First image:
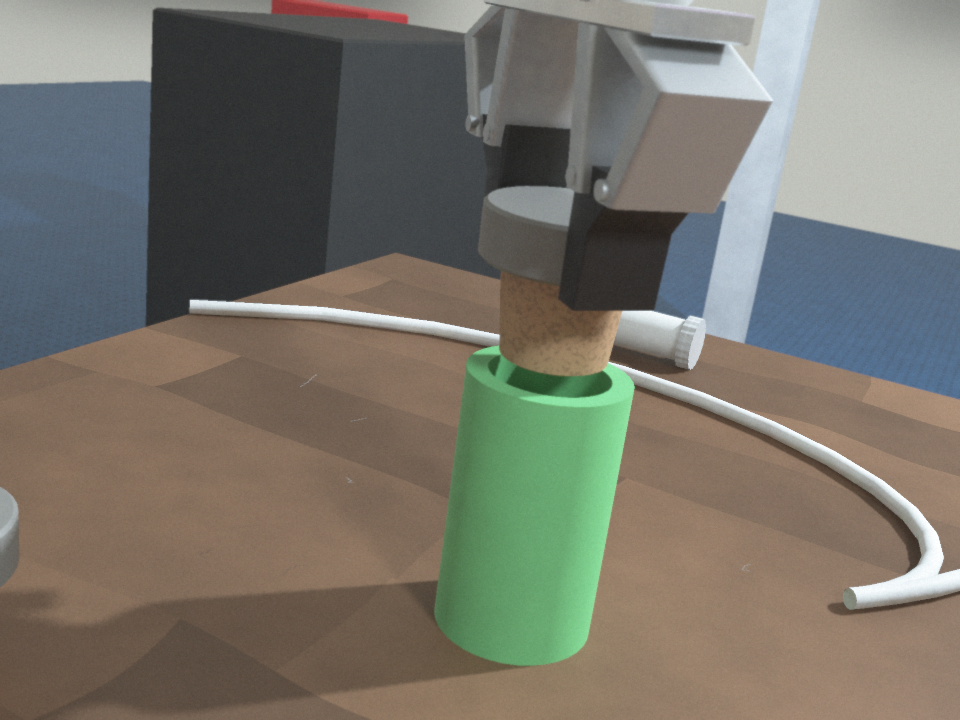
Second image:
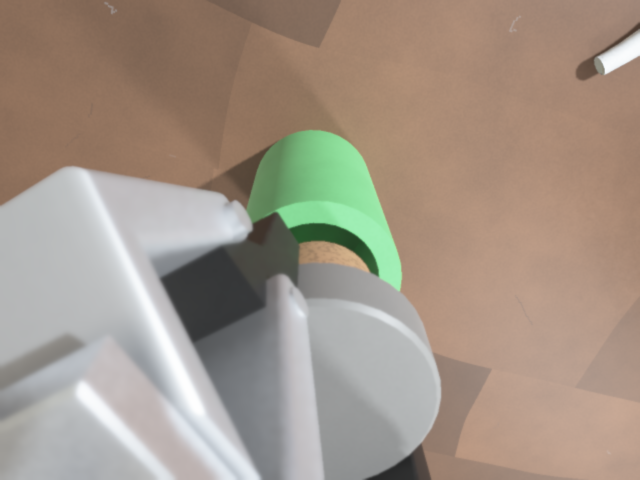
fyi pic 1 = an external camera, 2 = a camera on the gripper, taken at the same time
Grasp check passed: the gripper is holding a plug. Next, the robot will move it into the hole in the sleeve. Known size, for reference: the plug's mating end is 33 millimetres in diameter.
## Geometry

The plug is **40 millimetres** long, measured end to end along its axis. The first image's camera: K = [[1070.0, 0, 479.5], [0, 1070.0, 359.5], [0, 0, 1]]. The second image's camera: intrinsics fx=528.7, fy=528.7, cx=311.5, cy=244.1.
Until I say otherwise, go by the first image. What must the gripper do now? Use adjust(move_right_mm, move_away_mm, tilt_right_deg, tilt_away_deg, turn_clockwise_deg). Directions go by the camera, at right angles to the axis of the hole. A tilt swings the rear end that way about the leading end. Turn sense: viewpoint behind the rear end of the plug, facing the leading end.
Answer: adjust(-0.1, 0.2, 1, 1, 0)

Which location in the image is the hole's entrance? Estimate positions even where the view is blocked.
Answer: (550, 373)

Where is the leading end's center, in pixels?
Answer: (553, 354)

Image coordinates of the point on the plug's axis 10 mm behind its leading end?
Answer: (558, 319)

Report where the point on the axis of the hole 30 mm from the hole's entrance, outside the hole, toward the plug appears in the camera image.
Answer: (567, 265)

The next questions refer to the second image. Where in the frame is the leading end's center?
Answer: (316, 292)

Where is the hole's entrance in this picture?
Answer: (316, 281)

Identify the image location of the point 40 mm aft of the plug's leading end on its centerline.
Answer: (318, 404)

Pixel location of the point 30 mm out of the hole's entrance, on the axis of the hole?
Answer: (318, 349)

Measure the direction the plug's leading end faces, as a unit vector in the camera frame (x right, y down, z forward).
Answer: [0.00, -0.45, 0.89]

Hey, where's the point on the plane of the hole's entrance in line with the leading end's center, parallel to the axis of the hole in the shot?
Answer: (316, 281)

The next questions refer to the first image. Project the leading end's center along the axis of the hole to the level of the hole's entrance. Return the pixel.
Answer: (550, 373)

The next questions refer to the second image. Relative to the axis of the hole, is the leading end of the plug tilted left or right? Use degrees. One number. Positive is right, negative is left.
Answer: +1

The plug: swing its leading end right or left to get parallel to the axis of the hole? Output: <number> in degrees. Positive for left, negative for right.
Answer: +1
